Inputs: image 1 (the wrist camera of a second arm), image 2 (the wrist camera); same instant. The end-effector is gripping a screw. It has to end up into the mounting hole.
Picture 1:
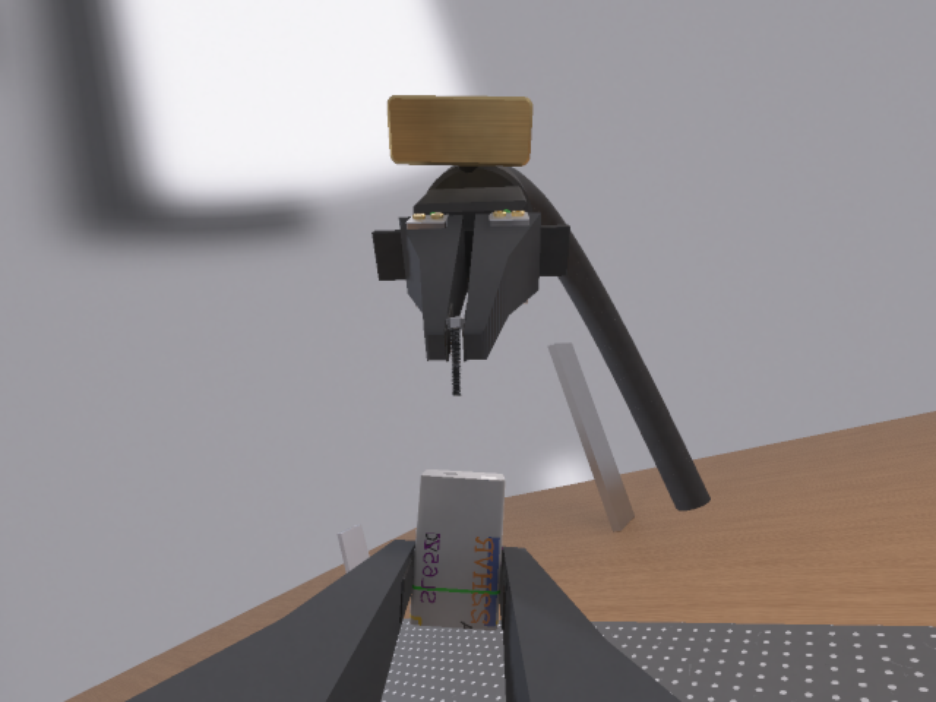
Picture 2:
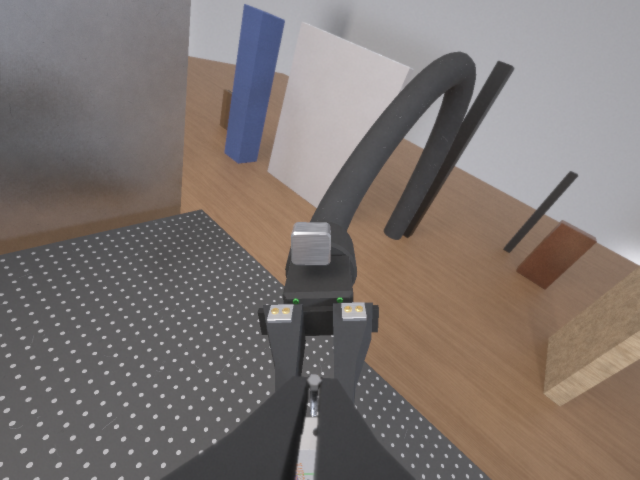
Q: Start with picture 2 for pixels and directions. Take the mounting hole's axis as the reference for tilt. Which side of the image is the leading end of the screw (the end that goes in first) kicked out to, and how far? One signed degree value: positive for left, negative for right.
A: 5°
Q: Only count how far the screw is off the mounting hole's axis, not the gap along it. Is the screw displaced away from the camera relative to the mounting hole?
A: No
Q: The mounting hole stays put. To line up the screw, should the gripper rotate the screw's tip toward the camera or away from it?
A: Rotate the tip 2° away from the camera.
